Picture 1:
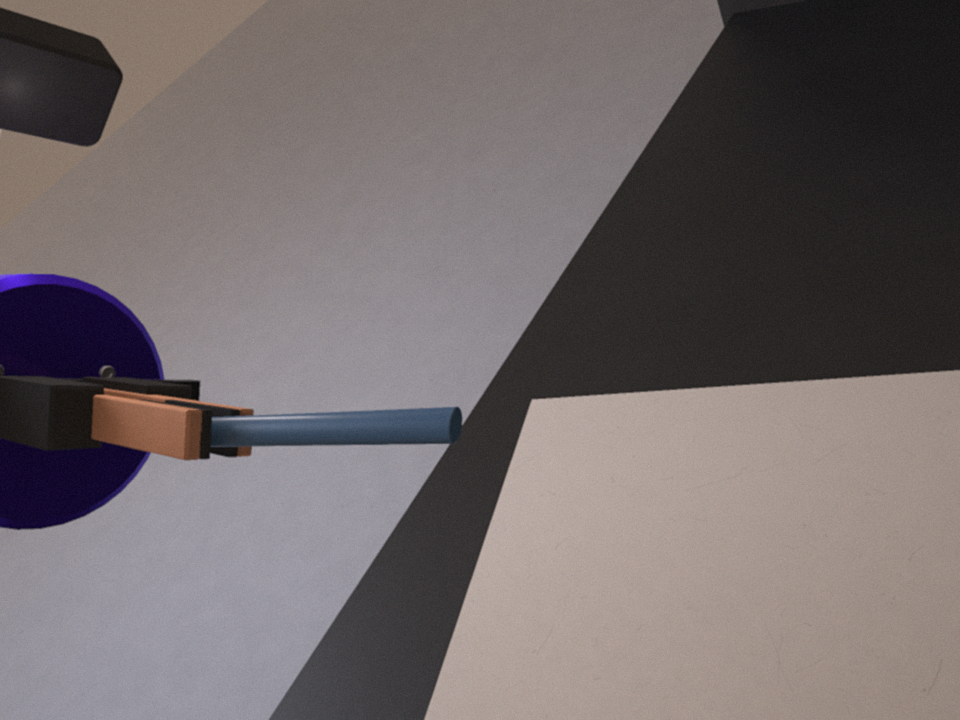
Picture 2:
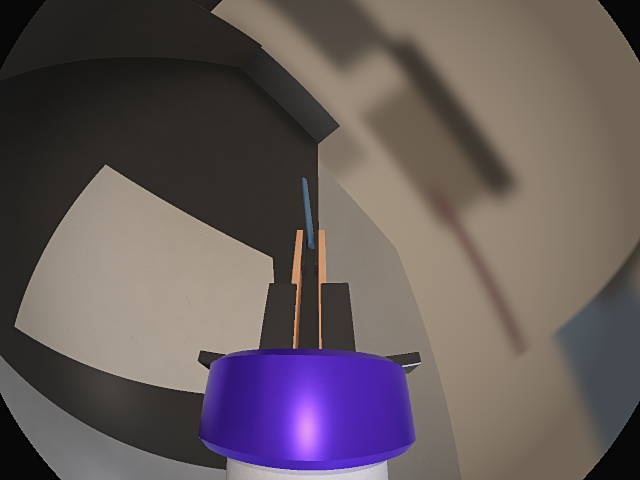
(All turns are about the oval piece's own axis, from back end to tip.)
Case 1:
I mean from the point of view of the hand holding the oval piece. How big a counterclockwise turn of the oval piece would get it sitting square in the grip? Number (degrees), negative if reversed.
-20
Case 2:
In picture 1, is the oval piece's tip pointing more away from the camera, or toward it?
Toward
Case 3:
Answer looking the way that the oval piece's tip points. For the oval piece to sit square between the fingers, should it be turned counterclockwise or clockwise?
Clockwise
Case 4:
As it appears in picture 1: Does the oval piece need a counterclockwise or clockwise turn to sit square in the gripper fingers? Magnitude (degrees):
Counterclockwise, 20°
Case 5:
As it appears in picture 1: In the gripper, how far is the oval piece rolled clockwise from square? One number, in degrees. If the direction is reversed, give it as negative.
20
